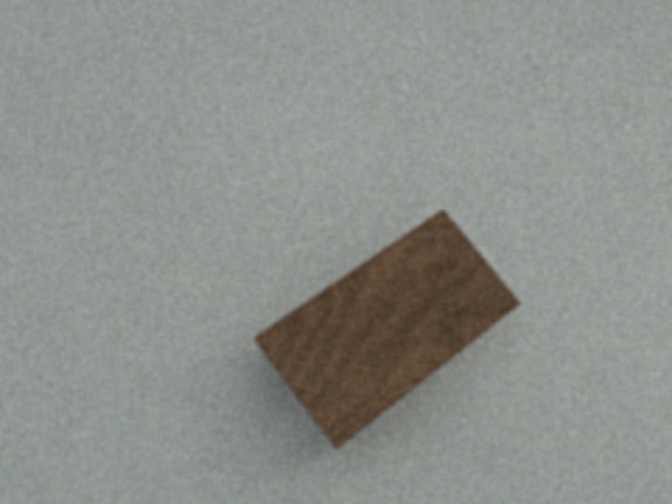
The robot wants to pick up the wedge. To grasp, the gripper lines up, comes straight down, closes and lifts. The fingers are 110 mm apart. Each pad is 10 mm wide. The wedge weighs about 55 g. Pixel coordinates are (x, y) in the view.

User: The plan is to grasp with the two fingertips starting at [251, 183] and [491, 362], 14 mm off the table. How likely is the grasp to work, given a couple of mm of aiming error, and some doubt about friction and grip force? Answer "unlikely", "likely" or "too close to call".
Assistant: likely
